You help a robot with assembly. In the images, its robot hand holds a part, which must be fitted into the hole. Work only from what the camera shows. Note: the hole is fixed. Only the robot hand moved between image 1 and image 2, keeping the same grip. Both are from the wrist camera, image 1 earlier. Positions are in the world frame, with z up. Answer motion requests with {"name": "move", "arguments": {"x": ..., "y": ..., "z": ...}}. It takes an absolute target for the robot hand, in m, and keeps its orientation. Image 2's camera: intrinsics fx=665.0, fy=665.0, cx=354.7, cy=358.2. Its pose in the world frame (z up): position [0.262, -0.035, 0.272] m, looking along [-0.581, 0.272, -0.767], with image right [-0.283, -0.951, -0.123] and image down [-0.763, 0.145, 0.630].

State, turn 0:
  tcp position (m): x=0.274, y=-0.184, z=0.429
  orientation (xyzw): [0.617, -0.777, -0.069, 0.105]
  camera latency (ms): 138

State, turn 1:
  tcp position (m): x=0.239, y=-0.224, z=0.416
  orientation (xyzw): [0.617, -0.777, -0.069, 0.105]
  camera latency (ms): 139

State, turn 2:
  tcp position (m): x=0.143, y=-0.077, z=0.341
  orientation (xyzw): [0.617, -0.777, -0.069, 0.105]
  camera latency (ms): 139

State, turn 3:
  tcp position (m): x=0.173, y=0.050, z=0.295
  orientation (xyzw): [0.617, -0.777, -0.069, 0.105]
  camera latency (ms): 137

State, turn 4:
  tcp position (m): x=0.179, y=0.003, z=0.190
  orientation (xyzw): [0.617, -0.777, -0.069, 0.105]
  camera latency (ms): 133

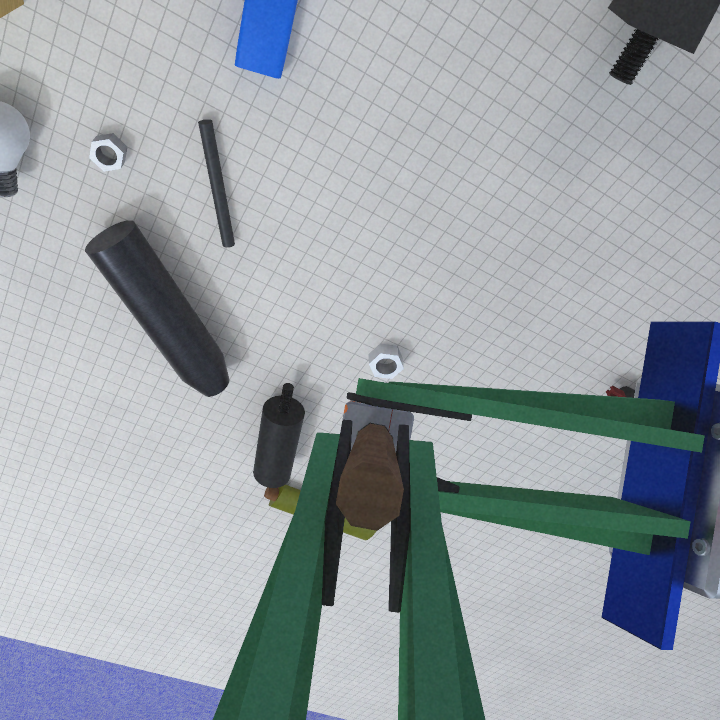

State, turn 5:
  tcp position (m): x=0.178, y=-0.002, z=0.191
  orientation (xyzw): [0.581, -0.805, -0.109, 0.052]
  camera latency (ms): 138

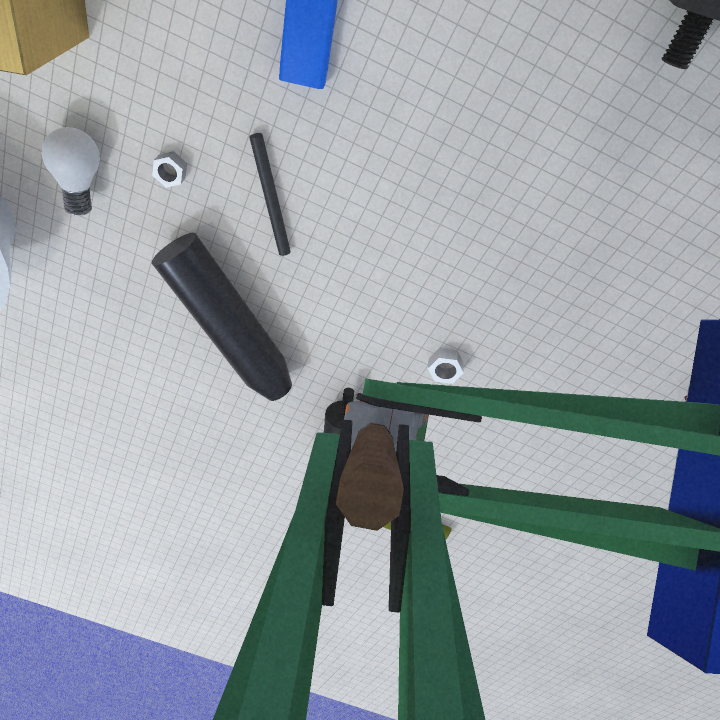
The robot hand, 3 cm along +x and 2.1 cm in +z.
{"name": "move", "arguments": {"x": 0.208, "y": -0.002, "z": 0.212}}

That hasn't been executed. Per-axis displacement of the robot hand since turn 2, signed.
x=0.035, y=0.075, z=-0.150

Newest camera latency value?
138 ms

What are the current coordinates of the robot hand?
x=0.178, y=-0.002, z=0.191
